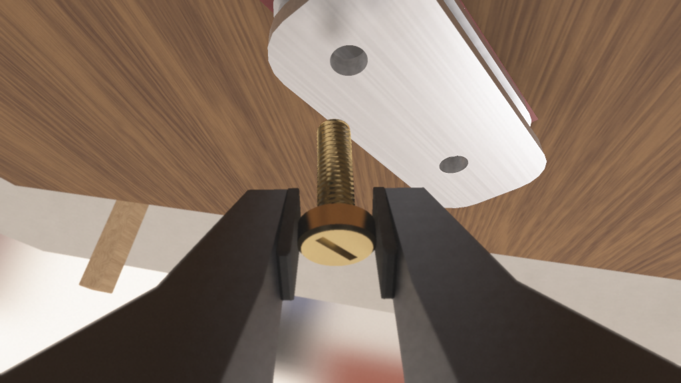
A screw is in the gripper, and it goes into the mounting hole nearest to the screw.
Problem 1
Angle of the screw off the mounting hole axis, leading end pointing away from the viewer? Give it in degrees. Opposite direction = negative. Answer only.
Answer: 3
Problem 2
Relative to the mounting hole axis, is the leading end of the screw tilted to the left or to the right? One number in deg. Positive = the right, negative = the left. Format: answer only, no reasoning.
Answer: -1
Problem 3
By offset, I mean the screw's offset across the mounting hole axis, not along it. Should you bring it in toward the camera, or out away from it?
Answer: In toward the camera
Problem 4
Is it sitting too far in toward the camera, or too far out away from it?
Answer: Too far out away from it
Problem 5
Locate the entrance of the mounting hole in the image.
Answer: (348, 61)
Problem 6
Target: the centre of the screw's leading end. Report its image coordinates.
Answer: (333, 130)
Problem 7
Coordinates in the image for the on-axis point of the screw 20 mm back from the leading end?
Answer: (336, 226)
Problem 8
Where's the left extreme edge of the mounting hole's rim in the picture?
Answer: (329, 61)
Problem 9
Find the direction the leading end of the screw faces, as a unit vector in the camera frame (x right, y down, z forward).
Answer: [-0.03, -0.79, 0.62]
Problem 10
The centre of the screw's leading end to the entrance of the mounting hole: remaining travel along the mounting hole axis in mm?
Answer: 14.3 mm
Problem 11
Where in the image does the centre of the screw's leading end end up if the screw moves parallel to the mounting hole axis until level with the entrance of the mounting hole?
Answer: (333, 75)
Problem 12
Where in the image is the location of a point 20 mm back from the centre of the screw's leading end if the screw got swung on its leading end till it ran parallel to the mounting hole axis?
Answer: (334, 229)
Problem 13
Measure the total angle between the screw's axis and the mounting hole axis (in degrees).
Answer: 3 degrees
